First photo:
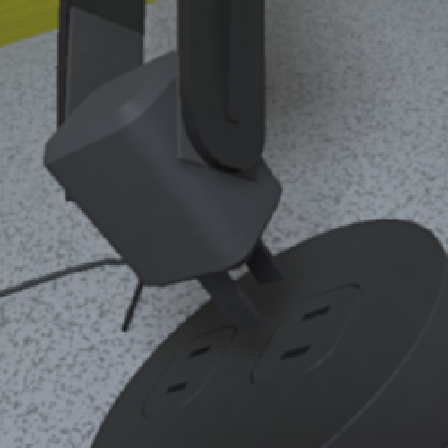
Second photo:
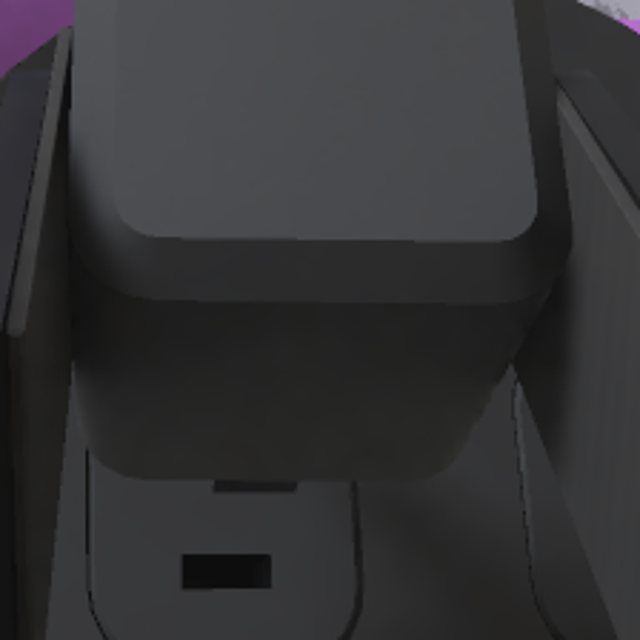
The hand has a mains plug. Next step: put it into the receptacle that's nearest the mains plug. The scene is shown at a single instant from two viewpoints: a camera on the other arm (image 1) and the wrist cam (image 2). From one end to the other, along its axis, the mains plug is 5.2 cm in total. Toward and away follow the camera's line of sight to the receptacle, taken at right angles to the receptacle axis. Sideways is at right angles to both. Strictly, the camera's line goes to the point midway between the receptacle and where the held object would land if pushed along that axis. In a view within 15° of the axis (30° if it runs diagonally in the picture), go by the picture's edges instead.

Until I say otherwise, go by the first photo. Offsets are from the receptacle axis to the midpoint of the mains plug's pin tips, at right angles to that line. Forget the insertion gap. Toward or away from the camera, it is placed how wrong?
Too much toward the camera

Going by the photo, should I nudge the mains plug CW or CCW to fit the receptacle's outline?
Nudge it 2° CCW.

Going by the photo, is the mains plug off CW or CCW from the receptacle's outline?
It's off 2° CW.

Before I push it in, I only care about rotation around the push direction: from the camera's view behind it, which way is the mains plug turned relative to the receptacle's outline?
Clockwise

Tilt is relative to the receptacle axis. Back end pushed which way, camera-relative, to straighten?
Away from the camera.

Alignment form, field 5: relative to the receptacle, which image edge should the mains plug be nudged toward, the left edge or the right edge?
Right edge

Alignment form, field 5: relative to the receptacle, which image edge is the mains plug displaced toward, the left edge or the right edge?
Left edge

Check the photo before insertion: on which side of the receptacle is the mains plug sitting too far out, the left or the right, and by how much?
The left, 3.1 mm
